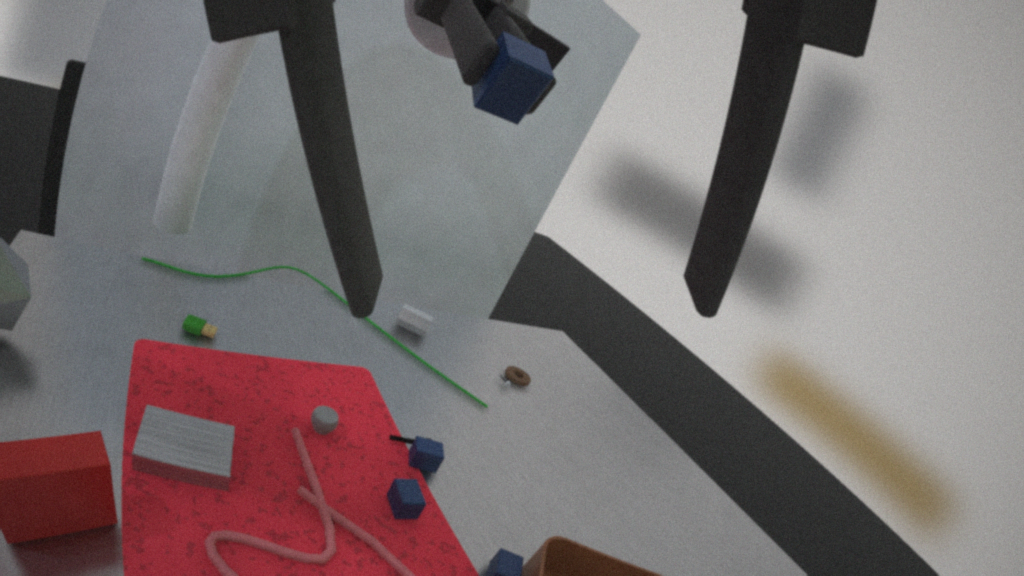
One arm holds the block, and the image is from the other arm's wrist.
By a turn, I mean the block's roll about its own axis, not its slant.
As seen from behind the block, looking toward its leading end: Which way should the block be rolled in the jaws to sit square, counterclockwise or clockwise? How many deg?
Counterclockwise, 5°

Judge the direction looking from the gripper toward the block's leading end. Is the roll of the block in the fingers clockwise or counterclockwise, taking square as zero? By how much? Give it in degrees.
Clockwise, 5°

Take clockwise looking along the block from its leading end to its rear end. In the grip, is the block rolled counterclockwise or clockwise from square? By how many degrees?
Counterclockwise, 5°

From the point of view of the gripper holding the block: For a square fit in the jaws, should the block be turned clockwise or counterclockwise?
Counterclockwise
